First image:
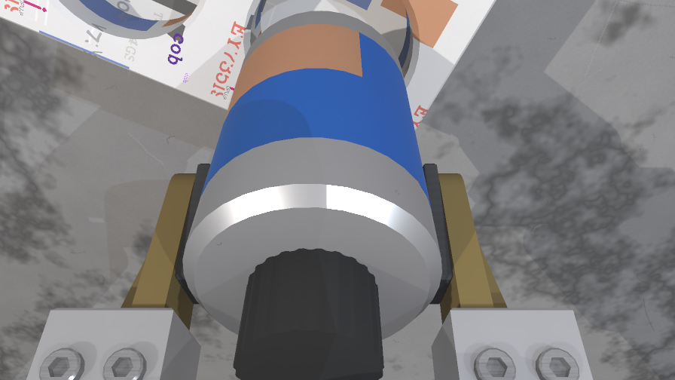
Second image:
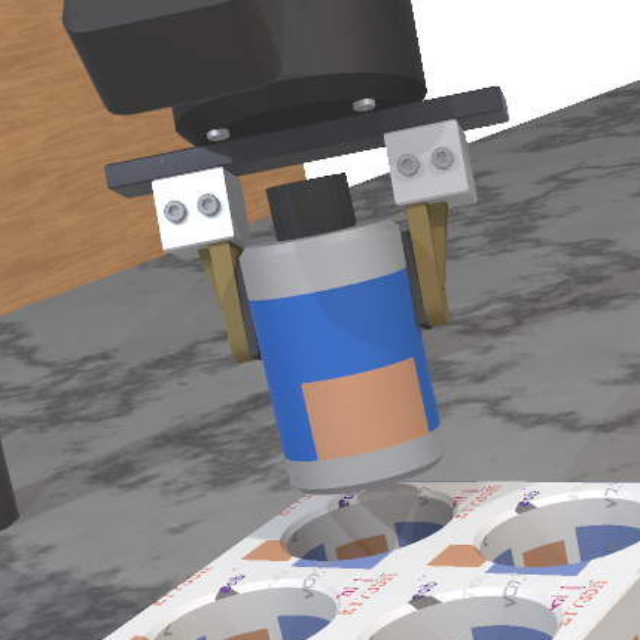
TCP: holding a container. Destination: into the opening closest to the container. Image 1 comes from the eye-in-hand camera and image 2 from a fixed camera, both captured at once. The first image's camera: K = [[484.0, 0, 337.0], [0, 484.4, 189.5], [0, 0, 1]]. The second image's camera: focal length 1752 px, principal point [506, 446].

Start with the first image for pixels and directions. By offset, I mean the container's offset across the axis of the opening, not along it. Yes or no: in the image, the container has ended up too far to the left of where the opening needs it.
Yes

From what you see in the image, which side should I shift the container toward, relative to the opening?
The right

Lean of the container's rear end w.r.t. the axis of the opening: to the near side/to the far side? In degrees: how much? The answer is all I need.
7° to the far side

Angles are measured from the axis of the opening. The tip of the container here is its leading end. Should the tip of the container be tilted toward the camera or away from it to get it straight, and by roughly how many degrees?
Away from the camera, 7°

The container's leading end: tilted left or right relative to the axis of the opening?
left

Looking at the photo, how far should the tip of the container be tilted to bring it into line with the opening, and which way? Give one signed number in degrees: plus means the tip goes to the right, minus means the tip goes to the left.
2°

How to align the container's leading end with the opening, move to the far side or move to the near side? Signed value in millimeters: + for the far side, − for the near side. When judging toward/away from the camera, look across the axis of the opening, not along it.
-5.5

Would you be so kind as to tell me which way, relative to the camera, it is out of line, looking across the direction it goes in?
Away from the camera
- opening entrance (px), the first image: [331, 50]
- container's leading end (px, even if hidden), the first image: [322, 87]
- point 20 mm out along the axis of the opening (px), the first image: [328, 81]
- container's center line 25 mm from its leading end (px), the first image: [319, 152]
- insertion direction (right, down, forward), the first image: [0.02, -0.57, 0.82]
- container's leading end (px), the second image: [370, 474]
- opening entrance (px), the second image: [368, 523]
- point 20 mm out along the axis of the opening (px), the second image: [351, 443]
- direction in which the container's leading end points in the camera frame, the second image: [0.20, 0.96, 0.20]
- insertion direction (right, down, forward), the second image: [0.18, 0.93, 0.31]
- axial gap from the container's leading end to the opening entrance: 10.1 mm
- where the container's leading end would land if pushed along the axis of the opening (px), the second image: [378, 513]
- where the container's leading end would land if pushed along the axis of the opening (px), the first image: [324, 71]

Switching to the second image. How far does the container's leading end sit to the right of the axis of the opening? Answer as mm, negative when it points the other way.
2.8

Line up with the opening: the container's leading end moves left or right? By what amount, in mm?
2.8 mm left
